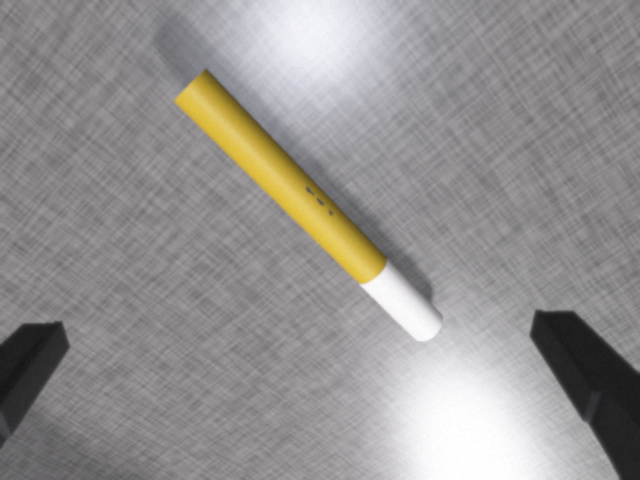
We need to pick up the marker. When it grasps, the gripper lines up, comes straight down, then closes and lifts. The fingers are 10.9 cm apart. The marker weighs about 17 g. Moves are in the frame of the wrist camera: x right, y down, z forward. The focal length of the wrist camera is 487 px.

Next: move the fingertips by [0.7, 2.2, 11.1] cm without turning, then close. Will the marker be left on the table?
Yes

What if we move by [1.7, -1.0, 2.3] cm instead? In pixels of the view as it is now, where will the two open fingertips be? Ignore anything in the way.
[170, 283] and [555, 274]

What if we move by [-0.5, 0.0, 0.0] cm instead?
[44, 333] and [508, 322]
